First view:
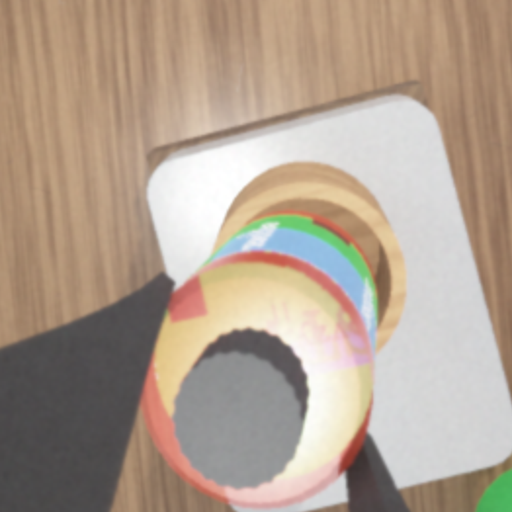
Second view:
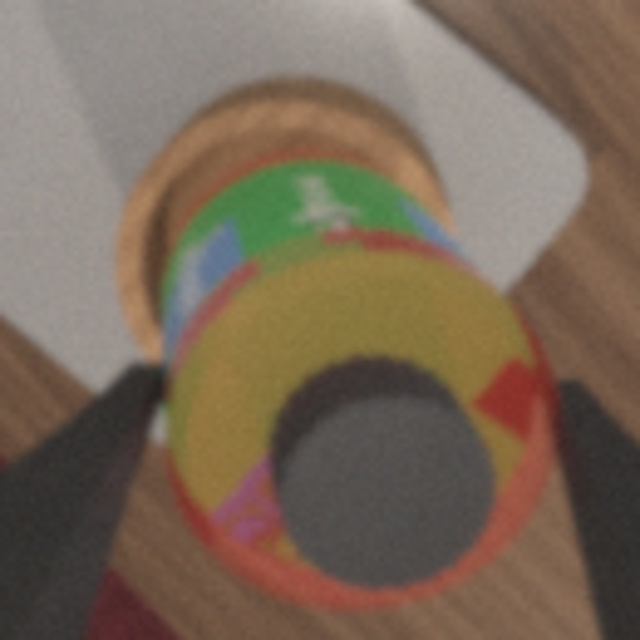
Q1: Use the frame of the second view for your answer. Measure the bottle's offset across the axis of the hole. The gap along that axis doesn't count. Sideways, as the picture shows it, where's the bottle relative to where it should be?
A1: Too far right
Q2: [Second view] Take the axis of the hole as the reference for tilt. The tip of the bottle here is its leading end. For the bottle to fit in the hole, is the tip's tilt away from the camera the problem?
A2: Yes
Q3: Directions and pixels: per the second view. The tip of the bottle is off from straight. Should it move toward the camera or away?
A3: toward
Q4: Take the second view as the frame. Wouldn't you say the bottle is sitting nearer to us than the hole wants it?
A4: Yes
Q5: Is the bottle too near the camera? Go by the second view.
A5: Yes
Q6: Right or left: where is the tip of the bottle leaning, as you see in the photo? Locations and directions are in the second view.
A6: left
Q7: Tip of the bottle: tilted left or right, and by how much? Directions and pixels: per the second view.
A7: Left by 8.4°
